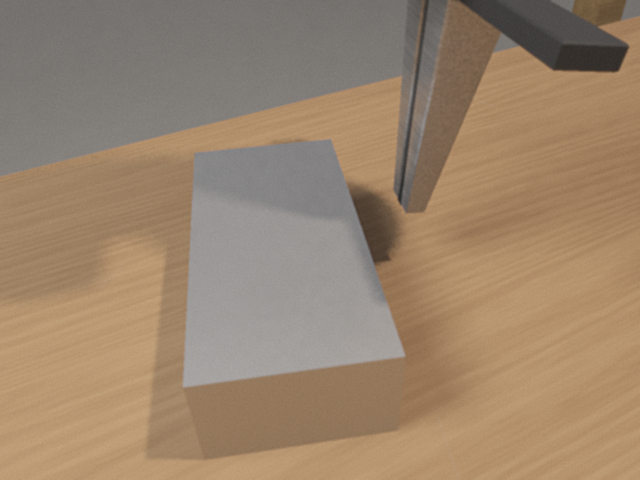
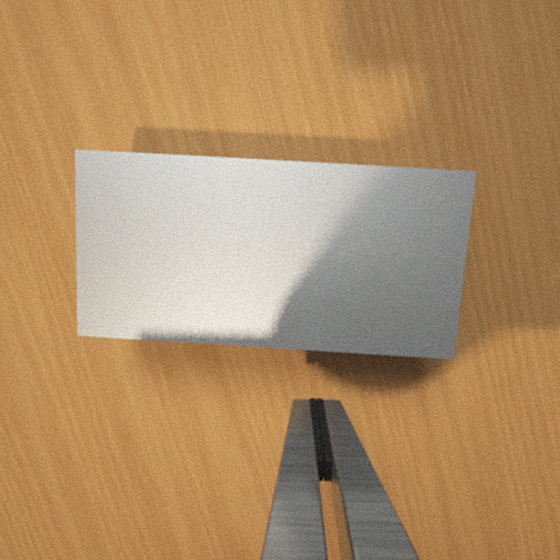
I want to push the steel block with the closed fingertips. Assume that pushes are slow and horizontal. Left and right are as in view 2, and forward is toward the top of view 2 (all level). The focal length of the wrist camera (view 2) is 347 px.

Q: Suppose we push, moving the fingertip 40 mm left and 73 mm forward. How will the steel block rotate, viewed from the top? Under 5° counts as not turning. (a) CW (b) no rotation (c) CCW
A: a

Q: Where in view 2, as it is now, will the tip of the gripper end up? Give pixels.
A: [190, 184]

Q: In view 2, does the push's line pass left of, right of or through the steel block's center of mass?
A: Left of it
